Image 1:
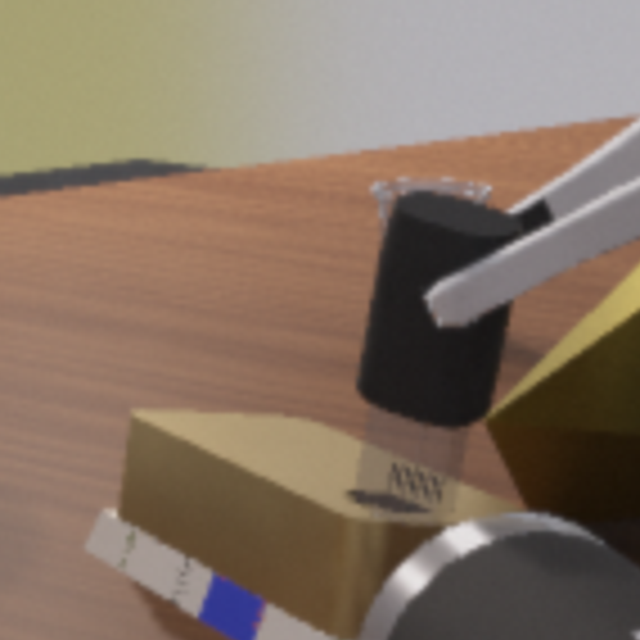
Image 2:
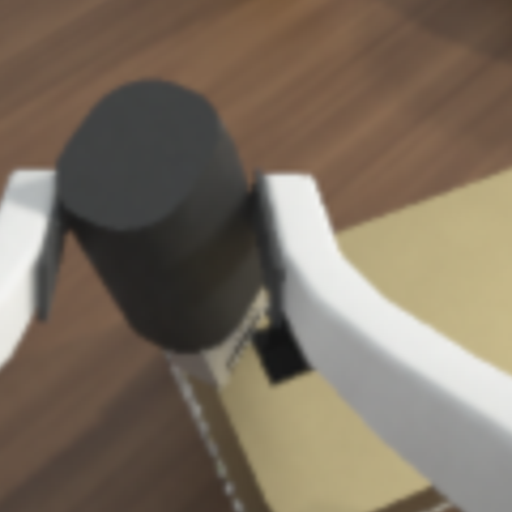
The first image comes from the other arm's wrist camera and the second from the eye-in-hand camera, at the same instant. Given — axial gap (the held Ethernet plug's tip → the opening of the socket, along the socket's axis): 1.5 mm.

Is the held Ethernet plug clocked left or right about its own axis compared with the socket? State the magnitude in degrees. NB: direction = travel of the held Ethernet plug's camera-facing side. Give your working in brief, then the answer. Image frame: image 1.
Across its tip, its midline runs from [363, 492] to [443, 520]
Matched to the socket, that would run from [381, 486] to [424, 526]
So it's rolled about 36° right
Answer: 36 degrees right
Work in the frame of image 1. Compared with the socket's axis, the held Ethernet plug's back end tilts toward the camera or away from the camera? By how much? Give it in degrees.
14 degrees toward
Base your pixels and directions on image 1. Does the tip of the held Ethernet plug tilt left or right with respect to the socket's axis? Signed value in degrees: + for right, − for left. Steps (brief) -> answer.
Tip at [403, 506]
30 mm back along its center line: [443, 292]
If it were straight, that would be at [436, 278]
The difference has a component of 8.9 px right
At about 7.92 px/mm, that's 8.9 / 7.92 = 1.1 mm
Its back end leans asin(1.1 / 30) = 2° that way, so its tip points left
Answer: -2
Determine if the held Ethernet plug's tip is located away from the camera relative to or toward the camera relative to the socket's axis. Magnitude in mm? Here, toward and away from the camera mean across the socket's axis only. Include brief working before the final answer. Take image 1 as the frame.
Image 1: tip at [403, 506], socket at [389, 501]
Image 2: tip at [222, 336], socket at [304, 342]
Let g be the gap along the axis, d the offset away from image 1's camera, and s the offset to the right in image 1
s ≈ 1.9 mm
In image 1 it looks -0.3 mm out along the axis: 0.98 g + 0.19 d = -0.3
In image 2 it looks -9.4 mm across the axis (right is positive): 0.99 d + 0.16 s = -9.4
Solving: g = 1.6 mm, d = -9.8 mm
Answer: 9.8 mm toward
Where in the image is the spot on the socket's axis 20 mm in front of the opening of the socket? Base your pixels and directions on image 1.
[410, 355]
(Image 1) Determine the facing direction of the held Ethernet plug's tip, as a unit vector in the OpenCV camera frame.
[-0.23, 0.90, 0.36]
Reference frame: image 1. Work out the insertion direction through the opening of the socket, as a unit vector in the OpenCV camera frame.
[-0.16, 0.98, 0.14]
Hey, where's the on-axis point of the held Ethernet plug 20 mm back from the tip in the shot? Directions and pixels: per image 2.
[186, 258]
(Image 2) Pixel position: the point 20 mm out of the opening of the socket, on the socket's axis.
[327, 264]
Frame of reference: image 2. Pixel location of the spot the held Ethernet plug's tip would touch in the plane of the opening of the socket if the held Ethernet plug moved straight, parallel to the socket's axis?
[221, 341]
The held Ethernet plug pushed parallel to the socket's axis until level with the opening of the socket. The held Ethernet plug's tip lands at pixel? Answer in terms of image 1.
[401, 517]
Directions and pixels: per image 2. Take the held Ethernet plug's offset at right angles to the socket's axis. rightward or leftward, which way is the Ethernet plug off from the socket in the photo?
leftward
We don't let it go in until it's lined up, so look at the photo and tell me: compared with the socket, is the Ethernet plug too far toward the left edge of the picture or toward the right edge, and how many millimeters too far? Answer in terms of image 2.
Toward the left edge, 9.7 mm
